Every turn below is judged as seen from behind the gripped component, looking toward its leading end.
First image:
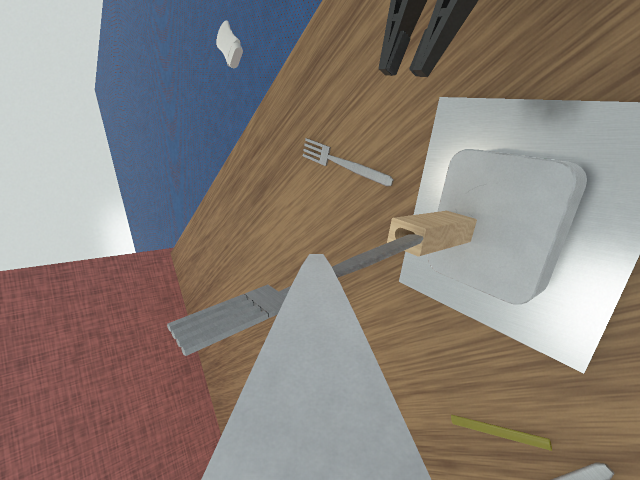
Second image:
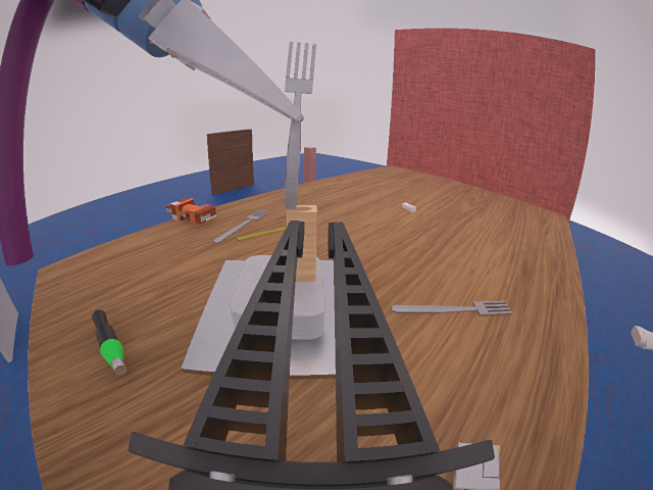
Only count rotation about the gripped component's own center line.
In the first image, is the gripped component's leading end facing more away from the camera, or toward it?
away
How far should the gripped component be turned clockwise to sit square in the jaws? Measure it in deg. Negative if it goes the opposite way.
8.3
